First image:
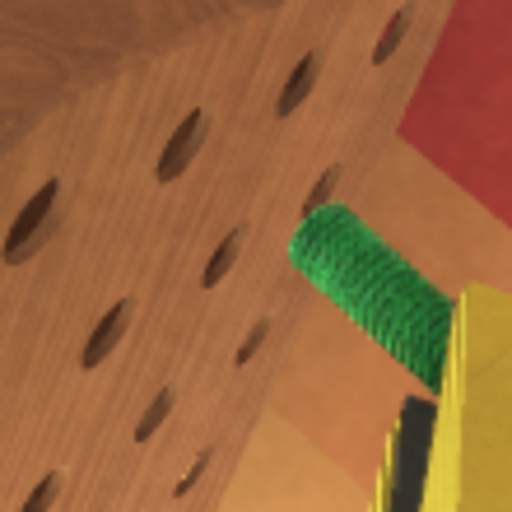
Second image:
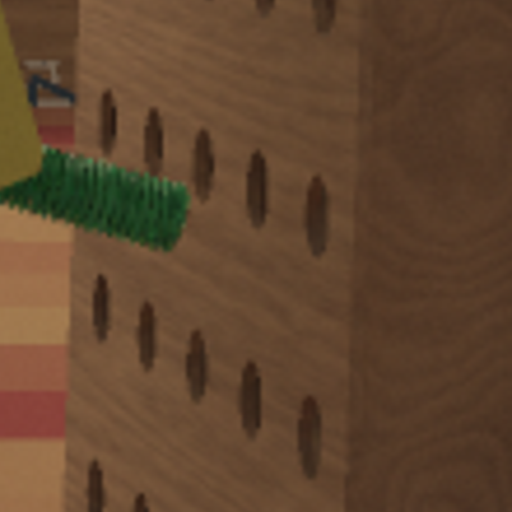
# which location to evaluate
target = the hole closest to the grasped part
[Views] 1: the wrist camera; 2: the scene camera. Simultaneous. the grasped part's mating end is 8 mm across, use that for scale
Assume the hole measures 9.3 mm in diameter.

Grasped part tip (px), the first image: (316, 232)
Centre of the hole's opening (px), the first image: (185, 143)
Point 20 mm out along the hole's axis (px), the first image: (353, 250)
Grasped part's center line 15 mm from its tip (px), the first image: (421, 327)
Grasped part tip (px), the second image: (176, 219)
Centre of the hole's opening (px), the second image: (317, 216)
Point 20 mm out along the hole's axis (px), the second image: (140, 218)
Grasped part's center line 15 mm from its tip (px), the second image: (48, 183)
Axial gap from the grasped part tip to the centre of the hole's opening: 0.016 m
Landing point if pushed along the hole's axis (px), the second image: (315, 218)
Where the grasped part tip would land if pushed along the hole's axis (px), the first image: (185, 148)
